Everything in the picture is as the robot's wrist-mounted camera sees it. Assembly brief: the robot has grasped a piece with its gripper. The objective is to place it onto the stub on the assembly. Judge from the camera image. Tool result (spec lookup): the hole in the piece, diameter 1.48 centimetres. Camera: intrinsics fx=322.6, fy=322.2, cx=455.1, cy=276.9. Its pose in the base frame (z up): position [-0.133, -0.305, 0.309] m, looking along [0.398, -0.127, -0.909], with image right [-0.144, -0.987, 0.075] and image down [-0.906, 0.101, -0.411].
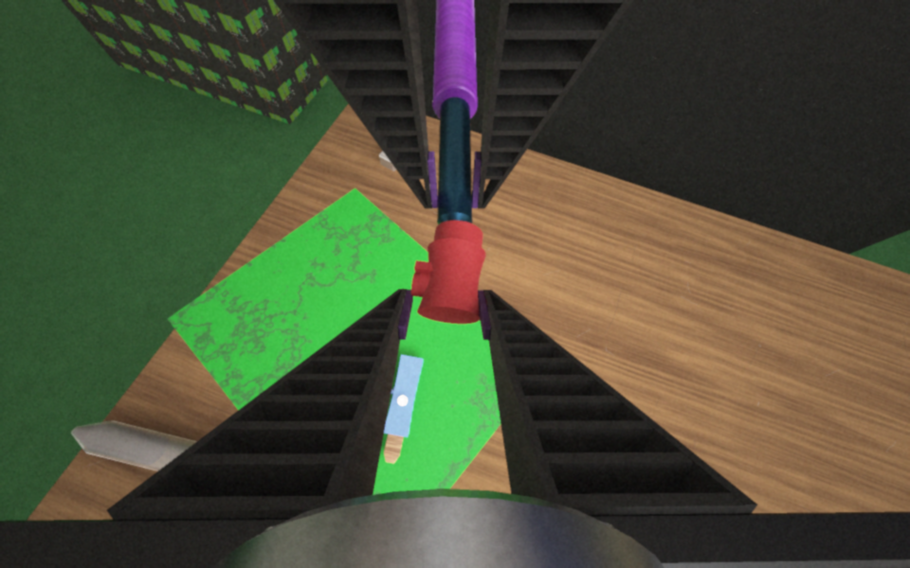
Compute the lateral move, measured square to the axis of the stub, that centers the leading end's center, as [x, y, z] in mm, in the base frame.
[0.3, 1.6, -0.7]

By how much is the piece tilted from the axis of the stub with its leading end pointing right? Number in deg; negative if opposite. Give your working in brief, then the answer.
Leading end at [459, 232]
30 mm back along its center line: [449, 308]
If it were straight, that would be at [459, 308]
The difference has a component of 10.0 px left
At about 2.88 px/mm, that's 10.0 / 2.88 = 3.5 mm
Its back end leans asin(3.5 / 30) = 7° that way, so its leading end points right
=> +7

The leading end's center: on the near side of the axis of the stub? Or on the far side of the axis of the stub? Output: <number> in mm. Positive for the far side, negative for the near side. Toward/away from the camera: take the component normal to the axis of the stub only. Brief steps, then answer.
Leading end at [459, 232], stub at [454, 226]
Gap along the axis ≈ 3.0 mm
Pushed straight on, it lands at [459, 225]
Its miss has a component of 0.8 px to the near side
Scale that way ≈ 1.33 px/mm
Offset = 0.8 / 1.33 = 0.6 mm
=> -0.6

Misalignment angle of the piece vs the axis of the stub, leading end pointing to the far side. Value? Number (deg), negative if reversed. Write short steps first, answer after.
Leading end at [459, 232]
30 mm back along its center line: [449, 308]
If it were straight, that would be at [459, 308]
The difference has a component of 0.0 px to the near side
At about 0.79 px/mm, that's 0.0 / 0.79 = 0.0 mm
Its back end leans asin(0.0 / 30) = 0° that way
=> 0

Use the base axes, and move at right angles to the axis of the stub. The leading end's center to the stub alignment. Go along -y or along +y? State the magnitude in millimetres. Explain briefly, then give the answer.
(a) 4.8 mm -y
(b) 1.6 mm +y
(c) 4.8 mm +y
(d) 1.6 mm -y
Move right ≈ -1.7 mm, along [-0.15, -0.99, 0.08]
Move to the far side ≈ 0.6 mm, along [0.04, -0.09, -1.00]
y: -1.7 × -0.99 + 0.6 × -0.09 = 1.6 mm
=> b

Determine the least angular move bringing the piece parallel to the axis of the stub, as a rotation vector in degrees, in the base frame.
[0, 1, 7]

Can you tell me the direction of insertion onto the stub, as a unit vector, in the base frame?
[0.99, -0.14, 0.05]

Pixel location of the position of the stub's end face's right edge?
[467, 226]

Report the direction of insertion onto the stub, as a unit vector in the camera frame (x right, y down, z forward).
[0.00, -0.93, 0.37]

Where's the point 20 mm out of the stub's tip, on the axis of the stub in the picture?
[454, 274]

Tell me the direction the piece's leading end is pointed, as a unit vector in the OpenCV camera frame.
[0.12, -0.92, 0.36]
